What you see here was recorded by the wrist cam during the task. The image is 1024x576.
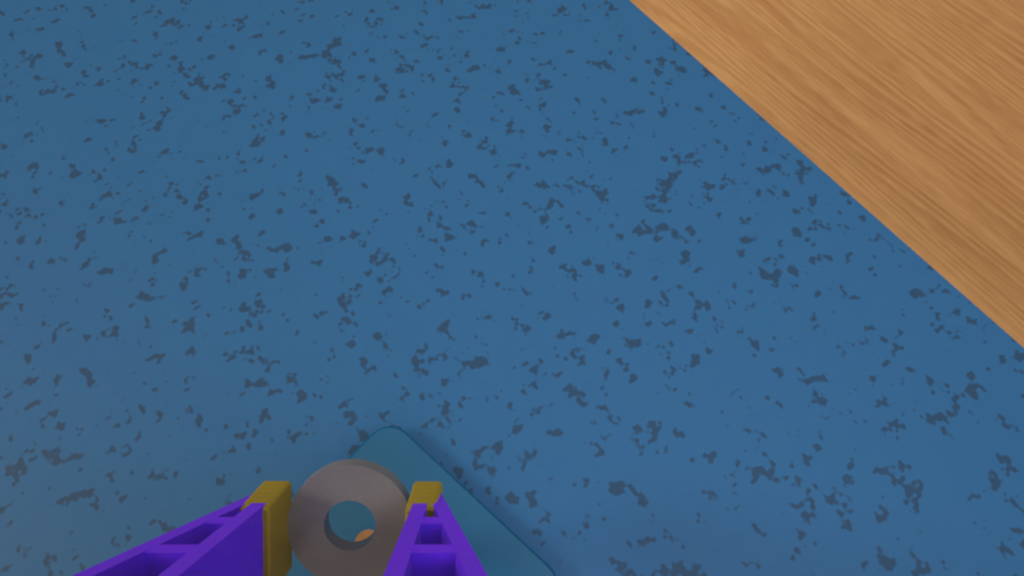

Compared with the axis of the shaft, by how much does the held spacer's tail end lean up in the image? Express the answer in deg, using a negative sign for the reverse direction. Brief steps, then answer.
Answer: Leading end at (353, 517)
10 mm back along its center line: (344, 536)
If it were straight, that would be at (343, 510)
The difference has a component of 24.9 px down in the image
At about 5.04 px/mm, that's 24.9 / 5.04 = 4.9 mm
Its tail end leans asin(4.9 / 10) = 29° that way, so its leading end points up in the image
Answer: -29

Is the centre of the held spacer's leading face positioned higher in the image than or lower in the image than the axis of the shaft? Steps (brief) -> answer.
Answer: Leading end at (353, 517), shaft at (367, 543)
Gap along the axis ≈ 20.4 mm
Pushed straight on, it lands at (371, 527)
Its miss has a component of 15.4 px up in the image
Scale that way ≈ 4.27 px/mm
Offset = 15.4 / 4.27 = 3.6 mm
Answer: Higher

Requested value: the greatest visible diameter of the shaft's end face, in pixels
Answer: 28 px

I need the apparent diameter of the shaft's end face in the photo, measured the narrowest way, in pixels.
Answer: 25 px

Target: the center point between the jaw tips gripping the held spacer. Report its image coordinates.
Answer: (353, 524)

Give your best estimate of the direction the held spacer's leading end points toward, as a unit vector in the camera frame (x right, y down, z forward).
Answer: [-0.03, -0.07, 1.00]

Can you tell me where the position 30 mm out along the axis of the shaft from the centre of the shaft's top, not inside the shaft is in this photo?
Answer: (339, 529)

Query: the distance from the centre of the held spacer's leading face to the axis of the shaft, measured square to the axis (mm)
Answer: 3.7 mm
